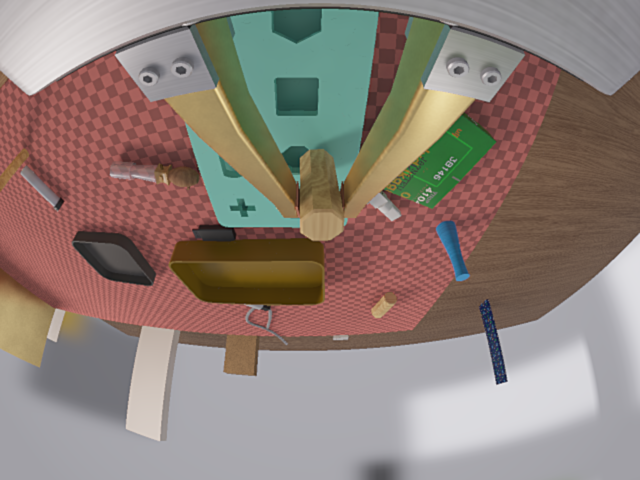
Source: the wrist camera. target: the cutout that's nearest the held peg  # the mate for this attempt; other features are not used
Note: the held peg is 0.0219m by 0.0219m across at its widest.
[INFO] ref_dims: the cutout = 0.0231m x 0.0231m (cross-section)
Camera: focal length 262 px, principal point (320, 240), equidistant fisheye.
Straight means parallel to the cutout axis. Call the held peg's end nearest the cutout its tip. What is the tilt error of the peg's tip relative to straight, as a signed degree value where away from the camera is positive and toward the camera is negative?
+5°
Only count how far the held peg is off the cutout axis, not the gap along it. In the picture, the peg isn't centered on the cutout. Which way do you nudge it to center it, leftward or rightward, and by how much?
Leftward, 13 mm
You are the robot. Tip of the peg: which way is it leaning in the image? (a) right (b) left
b
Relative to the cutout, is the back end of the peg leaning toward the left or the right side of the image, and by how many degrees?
Toward the right side, 2 degrees
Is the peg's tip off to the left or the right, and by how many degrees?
The left, 2°
